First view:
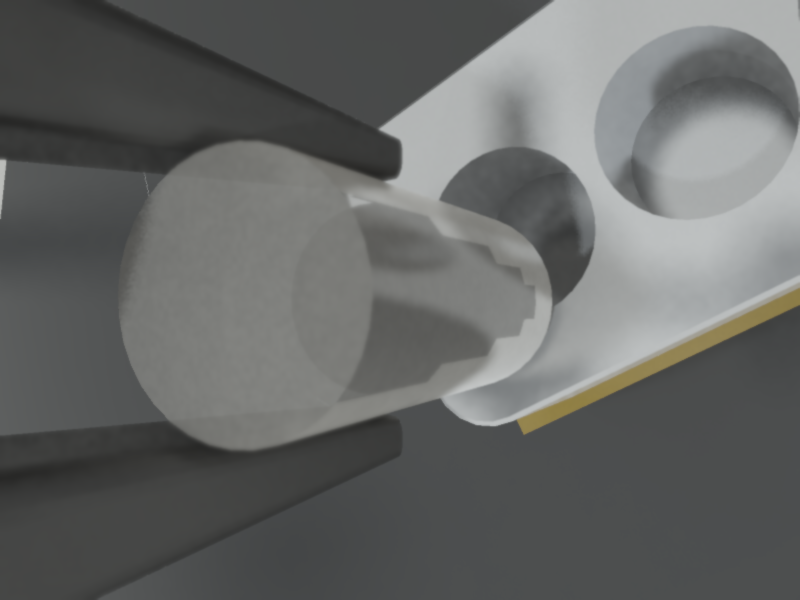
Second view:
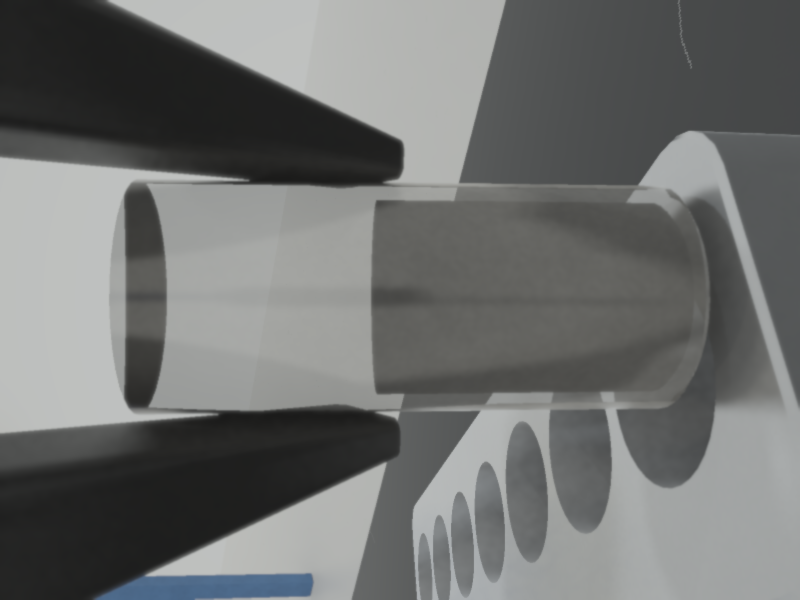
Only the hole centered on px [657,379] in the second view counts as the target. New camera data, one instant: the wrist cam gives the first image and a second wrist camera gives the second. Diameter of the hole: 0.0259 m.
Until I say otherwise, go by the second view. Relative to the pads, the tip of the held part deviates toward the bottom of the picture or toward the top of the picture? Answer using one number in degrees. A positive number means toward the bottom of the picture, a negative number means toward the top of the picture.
-1
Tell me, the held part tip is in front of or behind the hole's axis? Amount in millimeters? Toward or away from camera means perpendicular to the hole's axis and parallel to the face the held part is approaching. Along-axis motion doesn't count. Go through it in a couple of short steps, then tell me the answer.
The second view: tip at (661, 297), hole at (657, 379)
The first view: tip at (470, 300), hole at (508, 233)
Let g be the gap along the axis, d the offset away from the second view's camera, and s the offset downward in the second view
s ≈ -9.7 mm
In the second view it looks -0.8 mm out along the axis: 0.89 g + 0.45 d + 0.02 s = -0.8
In the first view it looks 3.2 mm out along the axis: 0.35 g - 0.89 d + 0.3 s = 3.2
Solving: g = 2.3 mm, d = -5.9 mm
Final answer: 5.9 mm in front
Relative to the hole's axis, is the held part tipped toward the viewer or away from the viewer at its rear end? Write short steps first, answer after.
If it were straight, the held part would be seen about 63° from end-on
It's seen about 66° from end-on
Its rear end leans 66 - 63 = 3° away from the viewer, so its tip points toward the viewer
Final answer: Away
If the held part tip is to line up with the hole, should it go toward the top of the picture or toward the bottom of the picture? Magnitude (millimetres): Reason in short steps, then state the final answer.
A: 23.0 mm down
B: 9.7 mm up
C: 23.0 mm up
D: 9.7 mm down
Tip at (661, 297), hole at (657, 379)
Gap along the axis ≈ 2.3 mm
Pushed straight in, it lands at (680, 297)
Its miss has a component of 82.0 px toward the top of the picture
Scale that way ≈ 8.46 px/mm
Offset = 82.0 / 8.46 = 9.7 mm
Final answer: D
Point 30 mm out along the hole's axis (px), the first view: (419, 212)
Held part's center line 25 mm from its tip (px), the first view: (401, 299)
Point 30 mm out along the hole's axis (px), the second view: (414, 381)
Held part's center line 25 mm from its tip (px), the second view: (444, 297)
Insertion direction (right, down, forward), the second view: [0.99, 0.01, 0.14]
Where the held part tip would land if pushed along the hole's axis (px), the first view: (476, 300)
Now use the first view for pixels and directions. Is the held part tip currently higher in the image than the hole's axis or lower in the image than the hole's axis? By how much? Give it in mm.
10.7 mm lower
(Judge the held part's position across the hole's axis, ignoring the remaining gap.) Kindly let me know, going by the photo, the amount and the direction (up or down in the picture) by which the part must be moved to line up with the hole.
Up, 10.7 mm
